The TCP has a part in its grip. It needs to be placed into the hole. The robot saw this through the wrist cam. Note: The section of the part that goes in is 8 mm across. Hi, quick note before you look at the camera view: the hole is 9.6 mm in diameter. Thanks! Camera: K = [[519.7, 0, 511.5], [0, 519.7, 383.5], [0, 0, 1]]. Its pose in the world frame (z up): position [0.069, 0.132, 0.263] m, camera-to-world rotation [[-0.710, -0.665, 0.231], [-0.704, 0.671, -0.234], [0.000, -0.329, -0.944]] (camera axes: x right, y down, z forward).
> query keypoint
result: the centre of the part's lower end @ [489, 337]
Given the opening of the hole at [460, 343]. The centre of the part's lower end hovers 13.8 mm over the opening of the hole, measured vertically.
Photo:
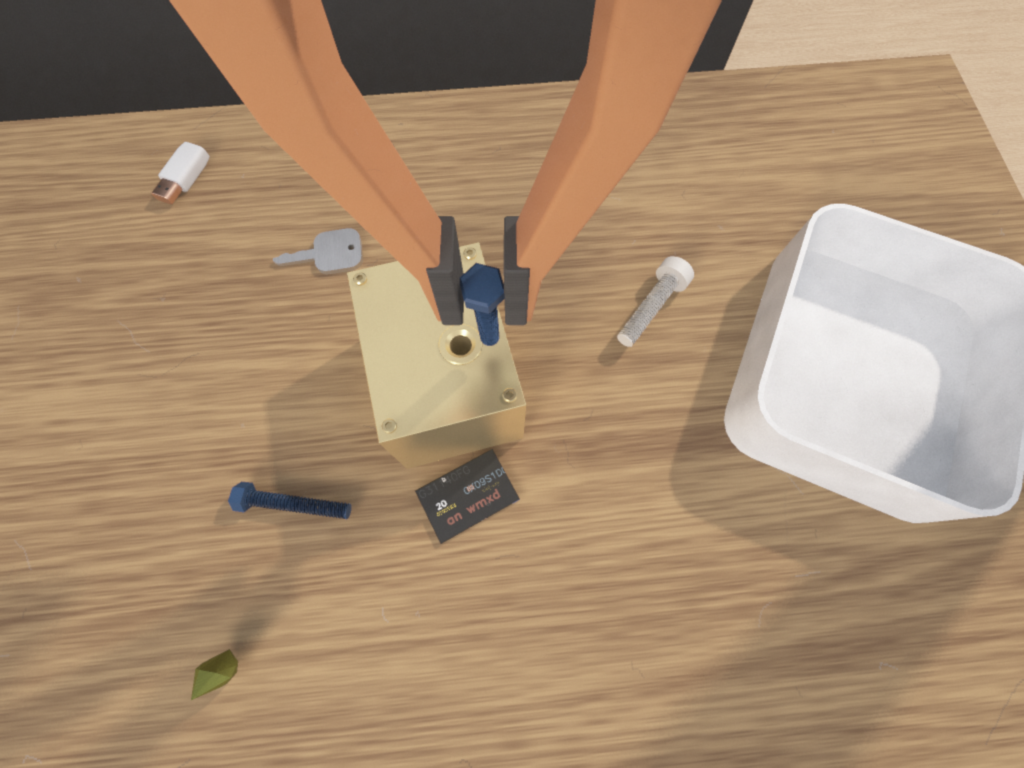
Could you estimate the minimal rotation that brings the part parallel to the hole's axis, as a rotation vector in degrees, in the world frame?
[6, 6, 0]
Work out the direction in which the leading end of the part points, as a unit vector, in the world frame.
[0.10, -0.11, -0.99]
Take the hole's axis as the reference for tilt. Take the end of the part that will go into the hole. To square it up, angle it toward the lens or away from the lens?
Toward the lens
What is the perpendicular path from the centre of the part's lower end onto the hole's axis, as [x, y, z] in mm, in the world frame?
[11.6, 7.0, 0.0]
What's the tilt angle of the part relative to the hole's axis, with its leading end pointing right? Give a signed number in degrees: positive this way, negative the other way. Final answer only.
+1
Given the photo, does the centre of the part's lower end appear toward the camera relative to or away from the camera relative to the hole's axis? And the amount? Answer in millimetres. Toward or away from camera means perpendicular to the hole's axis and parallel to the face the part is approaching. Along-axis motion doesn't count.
Toward, 5.4 mm
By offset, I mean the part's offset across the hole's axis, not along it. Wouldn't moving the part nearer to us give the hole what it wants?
No
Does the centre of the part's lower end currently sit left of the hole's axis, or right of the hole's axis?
Right
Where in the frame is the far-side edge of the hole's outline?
[458, 333]
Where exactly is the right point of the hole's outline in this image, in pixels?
[471, 341]
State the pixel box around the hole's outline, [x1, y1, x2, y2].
[449, 333, 471, 353]
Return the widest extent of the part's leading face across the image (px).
19 px
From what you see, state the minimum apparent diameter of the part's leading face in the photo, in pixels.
19 px
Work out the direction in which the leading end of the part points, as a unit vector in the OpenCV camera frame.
[0.00, 0.18, 0.98]
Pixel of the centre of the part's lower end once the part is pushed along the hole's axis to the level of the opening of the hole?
[491, 350]
